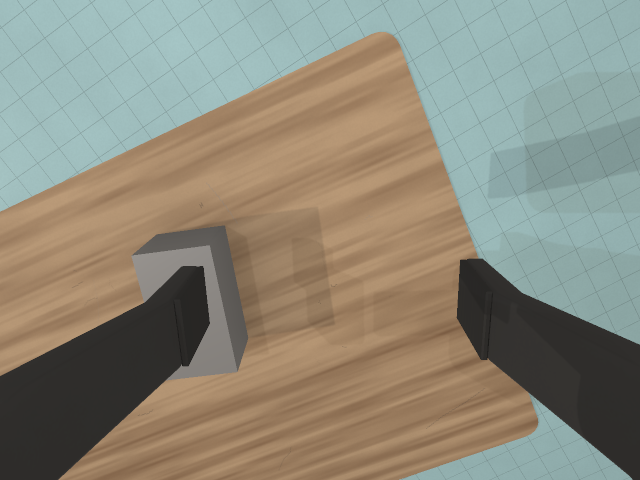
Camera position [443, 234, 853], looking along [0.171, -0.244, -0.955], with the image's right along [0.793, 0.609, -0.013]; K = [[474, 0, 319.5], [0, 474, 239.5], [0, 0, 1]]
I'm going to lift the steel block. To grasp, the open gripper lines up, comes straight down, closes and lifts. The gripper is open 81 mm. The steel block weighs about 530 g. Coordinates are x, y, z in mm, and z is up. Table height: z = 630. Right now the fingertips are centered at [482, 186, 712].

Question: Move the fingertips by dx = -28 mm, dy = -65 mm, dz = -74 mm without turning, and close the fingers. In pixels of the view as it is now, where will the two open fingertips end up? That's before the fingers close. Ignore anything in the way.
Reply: [124, 298] and [286, 294]

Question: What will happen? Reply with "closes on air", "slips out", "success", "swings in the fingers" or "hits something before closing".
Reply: success
